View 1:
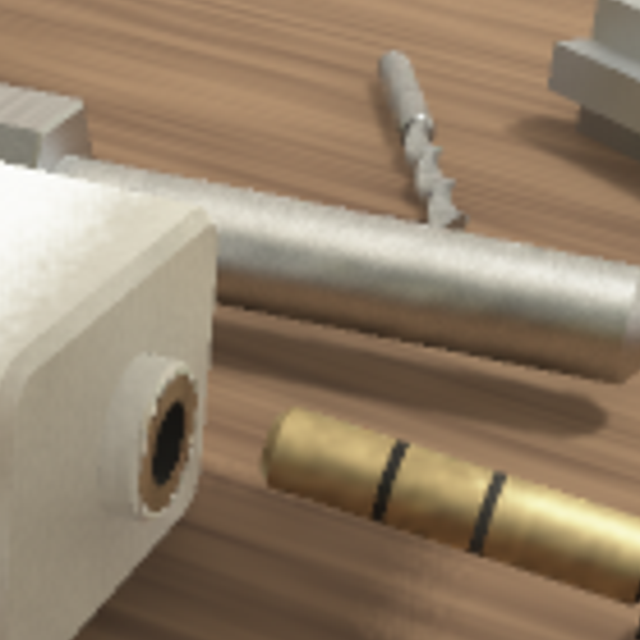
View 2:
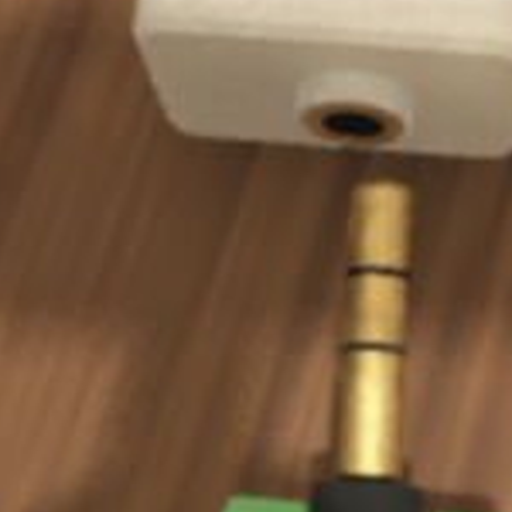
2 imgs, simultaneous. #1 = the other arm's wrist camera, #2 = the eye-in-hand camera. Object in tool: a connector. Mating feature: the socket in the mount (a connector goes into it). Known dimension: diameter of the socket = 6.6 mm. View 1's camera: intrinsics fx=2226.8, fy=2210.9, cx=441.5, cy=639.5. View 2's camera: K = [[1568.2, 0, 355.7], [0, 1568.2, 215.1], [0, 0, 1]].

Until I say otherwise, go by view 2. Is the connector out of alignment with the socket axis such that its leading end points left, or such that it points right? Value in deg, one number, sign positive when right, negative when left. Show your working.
Leading end at [382, 185]
30 mm back along its center line: [367, 486]
If it were straight, that would be at [350, 479]
The difference has a component of 18.0 px right
At about 10.56 px/mm, that's 18.0 / 10.56 = 1.7 mm
Its rear end leans asin(1.7 / 30) = 3° that way, so its leading end points left
Answer: -3

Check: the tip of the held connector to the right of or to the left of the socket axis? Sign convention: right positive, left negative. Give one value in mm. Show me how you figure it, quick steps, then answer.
Leading end at [382, 185], socket at [353, 124]
Gap along the axis ≈ 6.5 mm
Pushed straight in, it lands at [388, 126]
Its miss has a component of 35.5 px right
Scale that way ≈ 9.78 px/mm
Offset = 35.5 / 9.78 = 3.6 mm
Answer: 3.6

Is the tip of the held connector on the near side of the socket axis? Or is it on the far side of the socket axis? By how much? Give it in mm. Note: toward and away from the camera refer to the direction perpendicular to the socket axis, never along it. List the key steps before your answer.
View 2: leading end at [382, 185], socket at [353, 124]
View 1: leading end at [270, 442], socket at [168, 443]
Let g be the gap along the axis, d the offset away from view 2's camera, and s the offset to the right in view 2
s ≈ 3.6 mm
In view 2 it looks 5.7 mm out along the axis: 0.91 g + 0.42 d - 0.01 s = 5.7
In view 1 it looks -1.8 mm across the axis (down is positive): 0.93 d - 0.37 s = -1.8
Solving: g = 6.5 mm, d = -0.5 mm
Answer: 0.5 mm to the near side

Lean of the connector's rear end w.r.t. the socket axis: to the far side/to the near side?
Far side
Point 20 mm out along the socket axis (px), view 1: [431, 506]
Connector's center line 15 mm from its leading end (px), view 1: [463, 505]
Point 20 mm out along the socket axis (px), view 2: [331, 309]
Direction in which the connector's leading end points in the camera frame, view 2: [0.05, -0.96, 0.26]
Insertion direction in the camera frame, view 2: [0.11, -0.93, 0.36]
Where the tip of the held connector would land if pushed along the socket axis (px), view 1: [186, 423]

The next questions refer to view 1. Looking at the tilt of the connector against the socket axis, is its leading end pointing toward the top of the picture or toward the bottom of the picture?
Up

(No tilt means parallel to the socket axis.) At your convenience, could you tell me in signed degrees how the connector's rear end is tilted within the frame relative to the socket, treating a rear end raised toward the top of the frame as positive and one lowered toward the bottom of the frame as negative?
-5°
